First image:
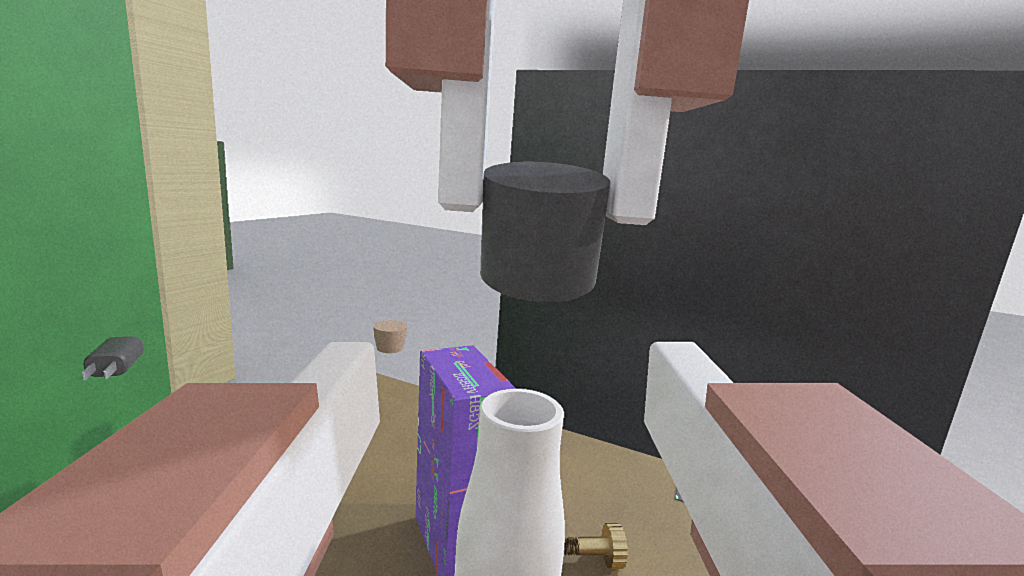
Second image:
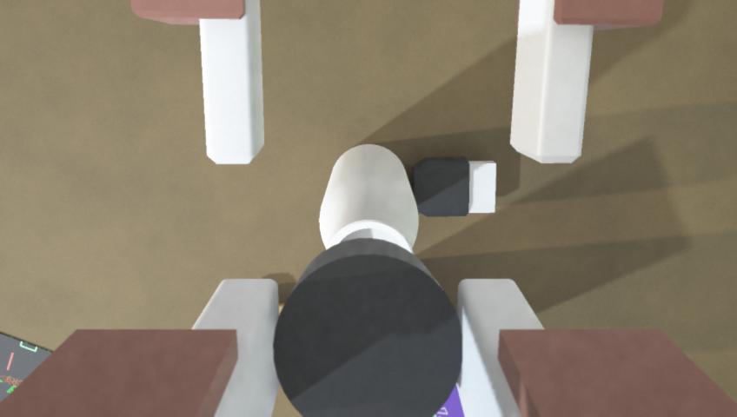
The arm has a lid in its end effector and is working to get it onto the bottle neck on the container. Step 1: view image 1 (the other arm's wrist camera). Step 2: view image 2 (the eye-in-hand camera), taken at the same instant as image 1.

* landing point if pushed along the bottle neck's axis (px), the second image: [366, 249]

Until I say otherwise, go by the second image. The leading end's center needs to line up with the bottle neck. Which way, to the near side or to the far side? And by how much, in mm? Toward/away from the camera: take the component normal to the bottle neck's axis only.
far side, 4.1 mm

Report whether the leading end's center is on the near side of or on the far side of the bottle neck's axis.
near side
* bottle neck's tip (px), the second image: [369, 263]
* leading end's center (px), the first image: [537, 275]
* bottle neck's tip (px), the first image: [522, 407]
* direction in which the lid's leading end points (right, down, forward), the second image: [-0.02, -0.06, 1.00]
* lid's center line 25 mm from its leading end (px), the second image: [368, 345]
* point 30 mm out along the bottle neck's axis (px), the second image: [369, 307]

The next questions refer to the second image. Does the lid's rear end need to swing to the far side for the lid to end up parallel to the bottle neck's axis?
yes

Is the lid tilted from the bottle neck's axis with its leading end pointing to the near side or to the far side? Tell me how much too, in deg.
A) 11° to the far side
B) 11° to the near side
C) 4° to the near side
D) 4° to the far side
A
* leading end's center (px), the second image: [366, 312]
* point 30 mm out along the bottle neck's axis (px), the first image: [530, 311]
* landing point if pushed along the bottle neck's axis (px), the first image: [525, 414]
